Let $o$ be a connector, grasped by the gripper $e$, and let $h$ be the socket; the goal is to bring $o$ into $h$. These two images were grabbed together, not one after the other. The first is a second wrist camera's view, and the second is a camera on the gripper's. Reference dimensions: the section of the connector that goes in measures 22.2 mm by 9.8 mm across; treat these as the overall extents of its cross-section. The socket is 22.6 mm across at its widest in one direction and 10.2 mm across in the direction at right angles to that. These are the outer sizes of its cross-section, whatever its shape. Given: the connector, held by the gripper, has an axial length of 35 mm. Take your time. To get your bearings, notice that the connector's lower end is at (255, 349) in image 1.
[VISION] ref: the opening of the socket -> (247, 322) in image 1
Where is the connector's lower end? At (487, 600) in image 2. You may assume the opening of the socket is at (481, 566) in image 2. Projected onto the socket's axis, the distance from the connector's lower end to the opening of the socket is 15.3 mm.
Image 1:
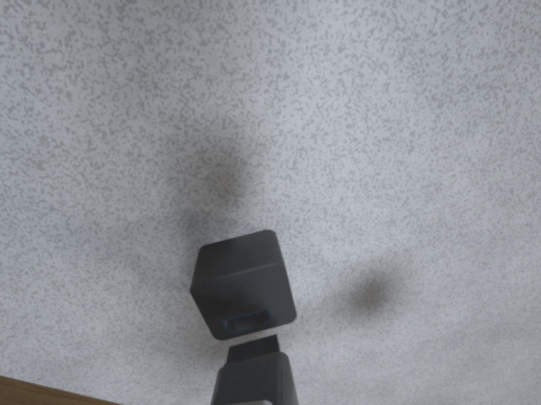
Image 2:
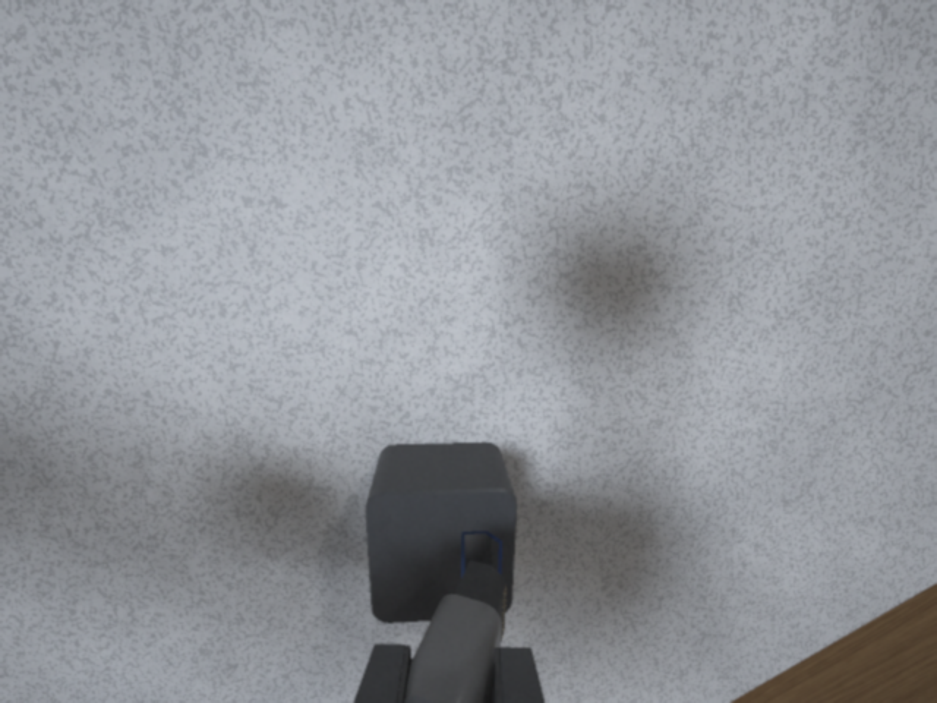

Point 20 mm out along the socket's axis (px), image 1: (249, 362)
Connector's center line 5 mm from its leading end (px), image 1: (255, 357)
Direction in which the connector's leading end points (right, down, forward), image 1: [-0.05, -0.05, 1.00]
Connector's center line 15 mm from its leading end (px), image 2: (469, 651)
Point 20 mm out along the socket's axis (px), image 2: (490, 626)
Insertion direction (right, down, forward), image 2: [-0.08, -0.25, 0.96]
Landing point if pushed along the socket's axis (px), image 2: (481, 557)
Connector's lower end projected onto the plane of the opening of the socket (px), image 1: (253, 320)
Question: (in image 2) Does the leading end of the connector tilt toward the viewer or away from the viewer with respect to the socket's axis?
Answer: Away
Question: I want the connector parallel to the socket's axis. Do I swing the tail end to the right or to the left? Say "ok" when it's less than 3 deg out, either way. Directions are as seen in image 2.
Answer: Right
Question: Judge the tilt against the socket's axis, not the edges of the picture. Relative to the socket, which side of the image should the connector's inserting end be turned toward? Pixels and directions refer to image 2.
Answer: Left
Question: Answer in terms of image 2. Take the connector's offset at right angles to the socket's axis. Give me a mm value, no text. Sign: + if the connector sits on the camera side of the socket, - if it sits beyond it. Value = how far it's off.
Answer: 3.1
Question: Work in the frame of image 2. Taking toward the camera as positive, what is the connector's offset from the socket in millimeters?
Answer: 3.1 mm
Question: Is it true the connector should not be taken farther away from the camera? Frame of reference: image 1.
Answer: No
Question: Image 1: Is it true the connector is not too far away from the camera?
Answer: Yes
